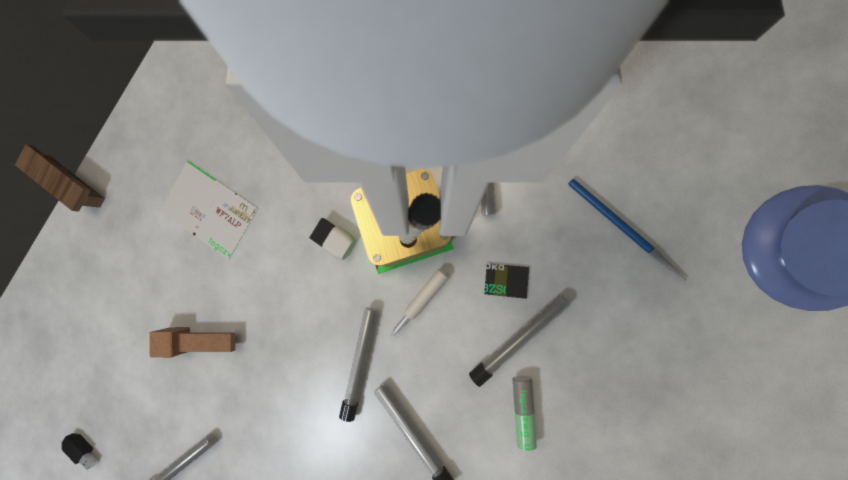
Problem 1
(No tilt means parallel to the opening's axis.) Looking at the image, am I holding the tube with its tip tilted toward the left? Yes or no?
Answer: Yes
